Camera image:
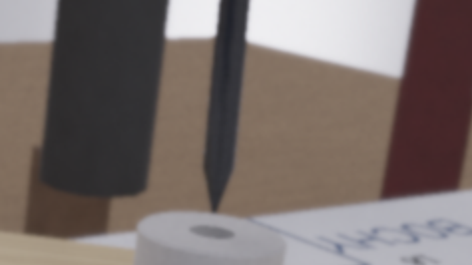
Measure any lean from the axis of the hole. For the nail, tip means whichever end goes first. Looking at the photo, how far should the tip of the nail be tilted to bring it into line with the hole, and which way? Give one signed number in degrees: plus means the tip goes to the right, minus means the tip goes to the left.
-2°
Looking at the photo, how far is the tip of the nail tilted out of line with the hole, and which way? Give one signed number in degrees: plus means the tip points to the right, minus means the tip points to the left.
2°
